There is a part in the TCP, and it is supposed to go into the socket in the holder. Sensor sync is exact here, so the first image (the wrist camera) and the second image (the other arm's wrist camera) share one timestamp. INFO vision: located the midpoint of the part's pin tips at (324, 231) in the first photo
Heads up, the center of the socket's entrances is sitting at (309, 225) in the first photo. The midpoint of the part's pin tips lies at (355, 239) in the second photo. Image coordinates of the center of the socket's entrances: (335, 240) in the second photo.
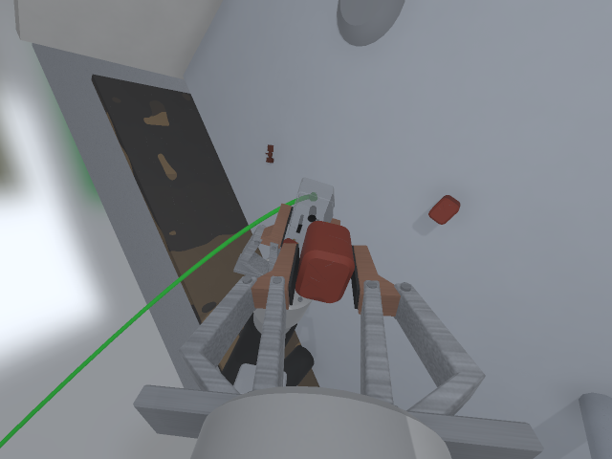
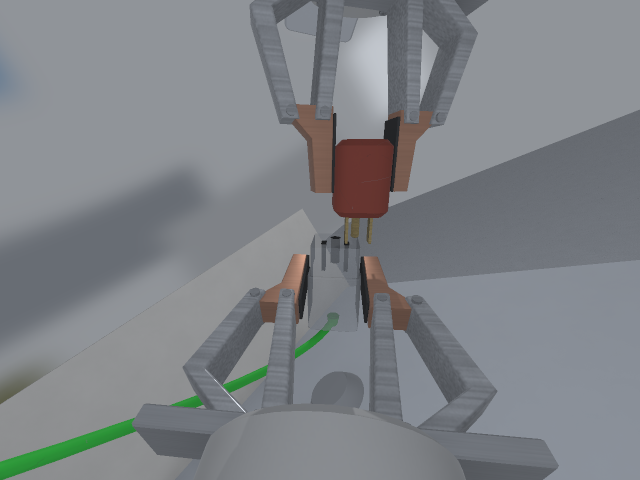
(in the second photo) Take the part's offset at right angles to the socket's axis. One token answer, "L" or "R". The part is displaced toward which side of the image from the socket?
R
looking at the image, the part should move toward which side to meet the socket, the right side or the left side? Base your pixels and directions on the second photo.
the left side
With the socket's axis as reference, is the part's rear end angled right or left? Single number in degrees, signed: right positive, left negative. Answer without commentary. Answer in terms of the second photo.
0
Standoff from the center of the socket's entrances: 1 mm
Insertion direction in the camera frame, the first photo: [0.10, -0.52, 0.85]
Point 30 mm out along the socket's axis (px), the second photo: (337, 187)
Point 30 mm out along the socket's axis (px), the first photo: (306, 249)
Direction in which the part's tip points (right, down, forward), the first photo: [0.10, -0.52, 0.85]
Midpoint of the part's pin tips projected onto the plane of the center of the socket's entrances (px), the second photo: (355, 241)
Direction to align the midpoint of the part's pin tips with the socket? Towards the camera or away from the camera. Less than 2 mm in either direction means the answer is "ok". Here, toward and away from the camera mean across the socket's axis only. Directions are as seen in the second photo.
ok
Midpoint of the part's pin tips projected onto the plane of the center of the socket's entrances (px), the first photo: (324, 230)
